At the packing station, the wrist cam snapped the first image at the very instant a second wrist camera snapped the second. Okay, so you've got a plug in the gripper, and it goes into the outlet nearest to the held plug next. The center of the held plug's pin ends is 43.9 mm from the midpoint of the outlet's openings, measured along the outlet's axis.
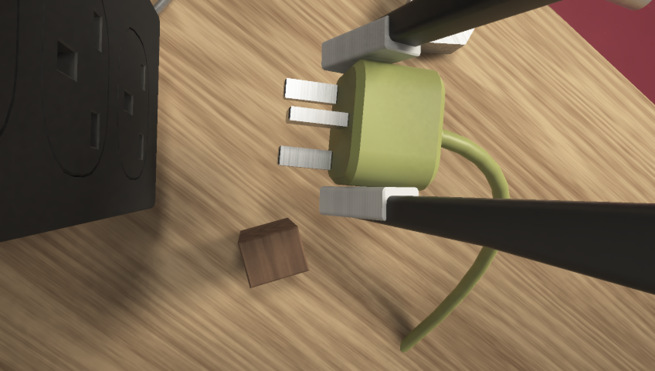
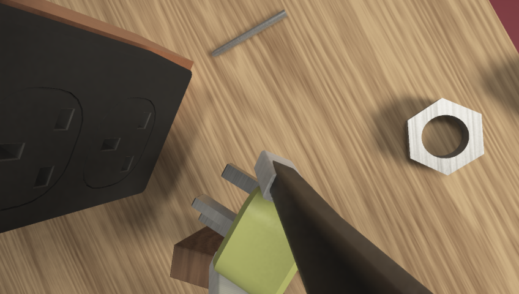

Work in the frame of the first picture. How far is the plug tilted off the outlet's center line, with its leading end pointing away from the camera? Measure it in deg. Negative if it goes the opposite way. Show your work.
If it were straight, the plug would be seen about 94° from end-on
It's seen about 96° from end-on
Its rear end leans 96 - 94 = 2° away from the camera, so its leading end points toward the camera
Answer: -2

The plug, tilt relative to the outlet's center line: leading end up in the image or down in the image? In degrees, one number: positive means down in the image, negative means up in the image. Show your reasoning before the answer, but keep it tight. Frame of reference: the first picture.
Leading end at (284, 118)
30 mm back along its center line: (376, 129)
If it were straight, that would be at (378, 122)
The difference has a component of 6.3 px down in the image
At about 3.15 px/mm, that's 6.3 / 3.15 = 2.0 mm
Its rear end leans asin(2.0 / 30) = 4° that way, so its leading end points up in the image
Answer: -4

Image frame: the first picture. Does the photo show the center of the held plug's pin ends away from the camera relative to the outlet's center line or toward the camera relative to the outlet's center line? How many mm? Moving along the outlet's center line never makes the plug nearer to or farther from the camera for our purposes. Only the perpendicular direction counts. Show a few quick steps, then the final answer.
The first picture: leading end at (284, 118), outlet at (135, 106)
The second picture: leading end at (204, 195), outlet at (122, 143)
Let g be the gap along the axis, d the offset away from the first picture's camera, and s the offset downward in the first picture
s ≈ 1.3 mm
In the first picture it looks 42.7 mm out along the axis: 0.98 g + 0.22 d = 42.7
In the second picture it looks 1.3 mm across the axis (down is positive): -0.49 d + 0.87 s = 1.3
Solving: g = 43.6 mm, d = -0.3 mm
Answer: toward, 0.3 mm

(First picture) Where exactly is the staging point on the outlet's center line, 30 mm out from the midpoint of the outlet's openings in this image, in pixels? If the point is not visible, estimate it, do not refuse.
(238, 111)

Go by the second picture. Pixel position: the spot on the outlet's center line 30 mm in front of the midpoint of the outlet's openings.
(178, 176)

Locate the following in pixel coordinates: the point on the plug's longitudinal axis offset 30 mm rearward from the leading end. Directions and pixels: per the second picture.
(268, 235)

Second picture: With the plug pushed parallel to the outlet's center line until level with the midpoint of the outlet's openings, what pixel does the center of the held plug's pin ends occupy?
(121, 146)

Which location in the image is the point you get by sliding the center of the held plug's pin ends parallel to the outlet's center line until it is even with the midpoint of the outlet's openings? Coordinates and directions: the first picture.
(134, 111)
